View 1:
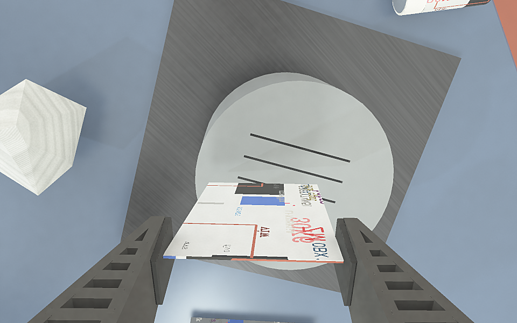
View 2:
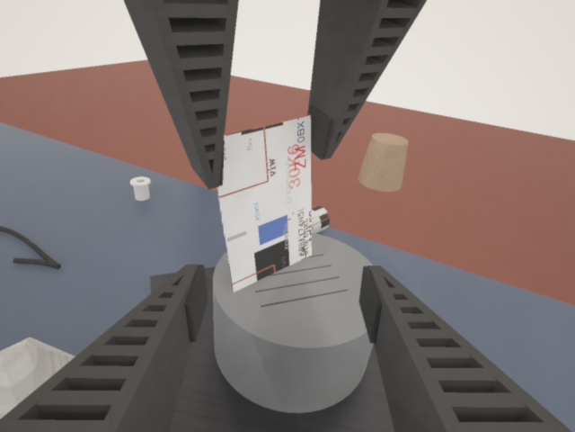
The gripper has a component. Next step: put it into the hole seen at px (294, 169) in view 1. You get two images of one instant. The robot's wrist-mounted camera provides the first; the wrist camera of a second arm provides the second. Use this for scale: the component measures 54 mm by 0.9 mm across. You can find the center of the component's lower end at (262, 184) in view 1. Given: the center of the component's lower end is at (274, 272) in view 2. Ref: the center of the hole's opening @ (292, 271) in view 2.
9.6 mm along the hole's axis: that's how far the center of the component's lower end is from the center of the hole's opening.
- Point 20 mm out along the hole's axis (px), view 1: (299, 182)
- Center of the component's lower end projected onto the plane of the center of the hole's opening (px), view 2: (273, 285)
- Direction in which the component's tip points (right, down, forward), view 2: [0.04, 0.86, 0.51]
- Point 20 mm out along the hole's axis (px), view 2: (295, 245)
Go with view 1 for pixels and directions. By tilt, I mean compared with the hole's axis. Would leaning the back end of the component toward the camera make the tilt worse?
Yes
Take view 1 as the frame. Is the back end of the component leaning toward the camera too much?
Yes
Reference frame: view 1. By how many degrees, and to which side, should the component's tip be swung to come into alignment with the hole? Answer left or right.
4 degrees, left
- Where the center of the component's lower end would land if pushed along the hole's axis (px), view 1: (261, 177)
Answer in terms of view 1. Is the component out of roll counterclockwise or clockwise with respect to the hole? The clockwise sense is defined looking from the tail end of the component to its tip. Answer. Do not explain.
Counterclockwise
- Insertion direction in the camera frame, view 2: [-0.09, 0.86, 0.51]
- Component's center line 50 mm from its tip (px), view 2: (269, 195)
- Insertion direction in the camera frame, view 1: [-0.05, -0.28, 0.96]
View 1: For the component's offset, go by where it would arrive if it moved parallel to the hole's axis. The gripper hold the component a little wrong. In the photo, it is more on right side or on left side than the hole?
Left side
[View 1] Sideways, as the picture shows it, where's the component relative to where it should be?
Too far left
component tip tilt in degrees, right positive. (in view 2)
7
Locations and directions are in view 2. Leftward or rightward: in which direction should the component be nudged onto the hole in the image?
Rightward
